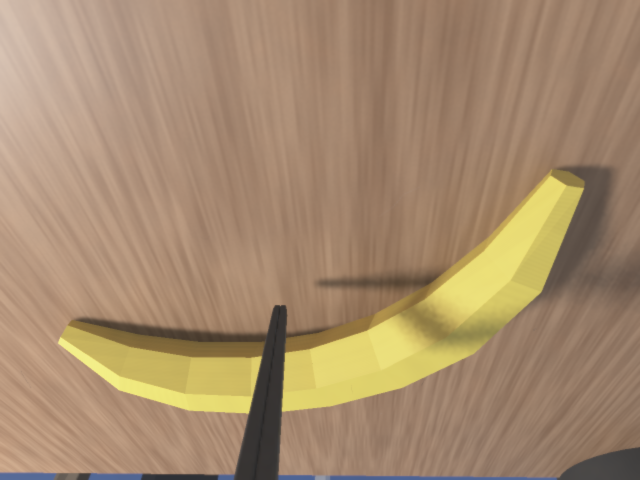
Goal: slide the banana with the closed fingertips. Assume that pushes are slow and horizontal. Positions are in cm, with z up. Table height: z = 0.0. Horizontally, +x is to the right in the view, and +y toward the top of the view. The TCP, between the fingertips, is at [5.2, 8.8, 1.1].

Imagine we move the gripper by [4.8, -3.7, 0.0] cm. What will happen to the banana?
It slides, and turns clockwise by about 15° (seen from above).

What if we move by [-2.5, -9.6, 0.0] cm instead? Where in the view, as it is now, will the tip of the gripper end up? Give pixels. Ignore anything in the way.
[243, 429]

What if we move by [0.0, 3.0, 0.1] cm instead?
[273, 242]

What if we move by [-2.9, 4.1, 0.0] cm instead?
[165, 210]

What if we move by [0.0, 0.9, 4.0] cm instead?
[260, 411]

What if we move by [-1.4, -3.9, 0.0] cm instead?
[252, 368]
